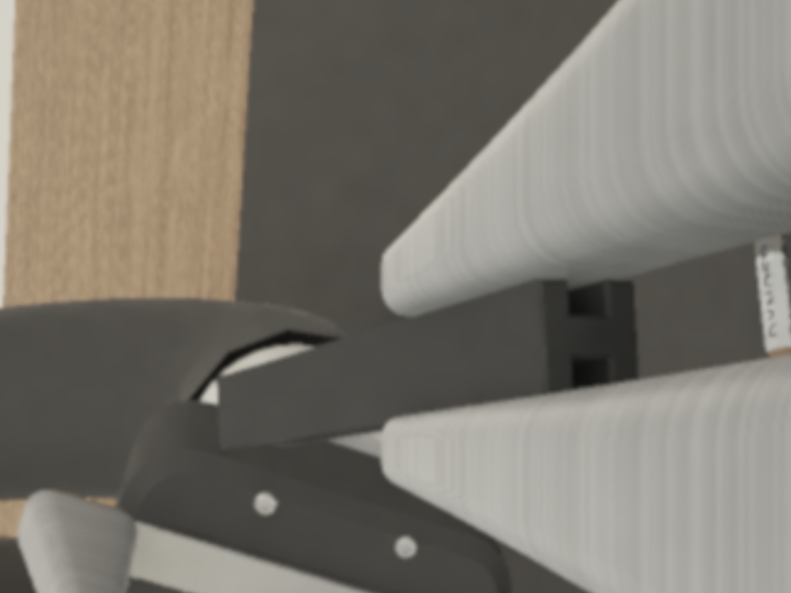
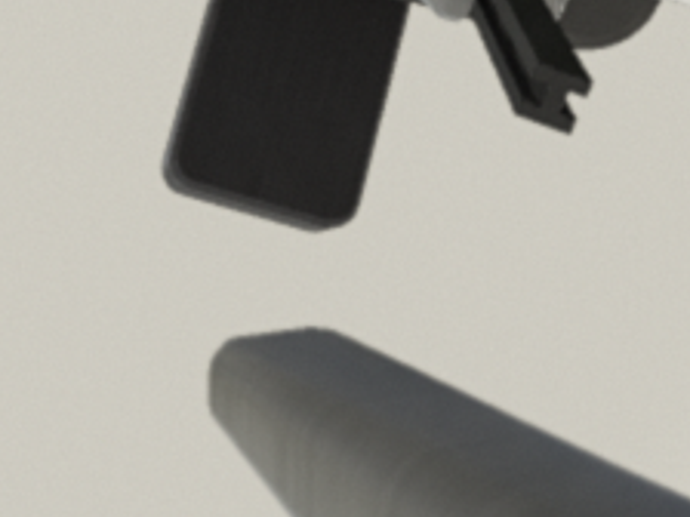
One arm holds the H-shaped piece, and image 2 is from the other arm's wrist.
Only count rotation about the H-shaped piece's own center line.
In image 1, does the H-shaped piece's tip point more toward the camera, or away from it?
Away
